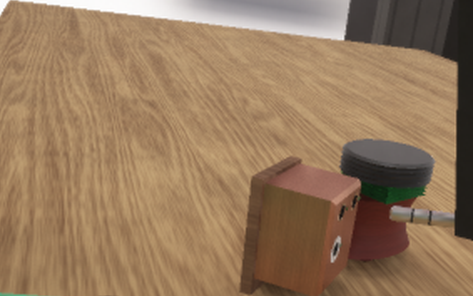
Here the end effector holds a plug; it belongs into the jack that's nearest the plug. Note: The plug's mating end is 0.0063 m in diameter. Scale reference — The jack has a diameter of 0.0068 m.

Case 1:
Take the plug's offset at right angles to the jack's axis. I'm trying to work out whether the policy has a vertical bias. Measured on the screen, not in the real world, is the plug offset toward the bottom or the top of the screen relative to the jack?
Top
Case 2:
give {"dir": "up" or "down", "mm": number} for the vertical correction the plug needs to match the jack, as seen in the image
{"dir": "down", "mm": 5}
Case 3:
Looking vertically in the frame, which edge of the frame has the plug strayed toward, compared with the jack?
The top edge
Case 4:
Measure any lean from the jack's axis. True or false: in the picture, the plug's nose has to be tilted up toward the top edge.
True
